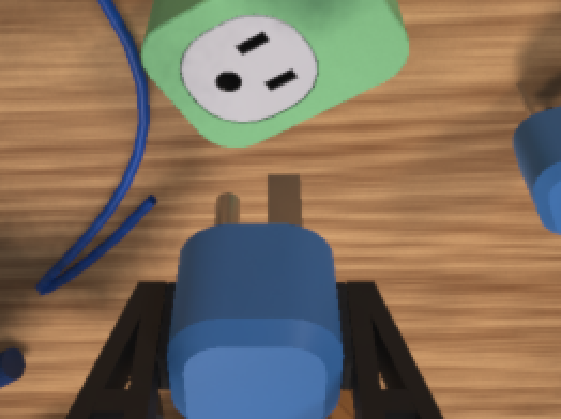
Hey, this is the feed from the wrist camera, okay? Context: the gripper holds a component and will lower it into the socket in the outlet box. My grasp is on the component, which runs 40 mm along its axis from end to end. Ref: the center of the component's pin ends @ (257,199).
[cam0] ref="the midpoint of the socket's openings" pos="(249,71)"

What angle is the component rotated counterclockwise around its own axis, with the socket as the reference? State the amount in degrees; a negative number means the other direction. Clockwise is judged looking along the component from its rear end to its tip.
-32
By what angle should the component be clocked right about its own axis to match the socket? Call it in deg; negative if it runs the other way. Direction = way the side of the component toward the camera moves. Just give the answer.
-32
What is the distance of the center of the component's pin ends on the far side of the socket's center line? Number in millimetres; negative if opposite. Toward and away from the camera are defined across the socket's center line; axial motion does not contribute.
3.8
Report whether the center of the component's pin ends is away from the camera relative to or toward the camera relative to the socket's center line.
away
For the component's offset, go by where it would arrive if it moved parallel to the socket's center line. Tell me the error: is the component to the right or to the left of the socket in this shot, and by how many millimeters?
To the right, 2.5 millimeters
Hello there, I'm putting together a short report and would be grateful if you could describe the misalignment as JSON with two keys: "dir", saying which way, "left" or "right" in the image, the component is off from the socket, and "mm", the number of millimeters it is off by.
{"dir": "right", "mm": 2.5}
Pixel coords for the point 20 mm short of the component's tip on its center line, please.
(256,285)
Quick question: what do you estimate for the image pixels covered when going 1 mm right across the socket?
4.2
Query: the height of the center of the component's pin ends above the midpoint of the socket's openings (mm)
37.2
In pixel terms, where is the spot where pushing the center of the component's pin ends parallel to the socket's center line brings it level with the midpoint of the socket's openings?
(259,84)
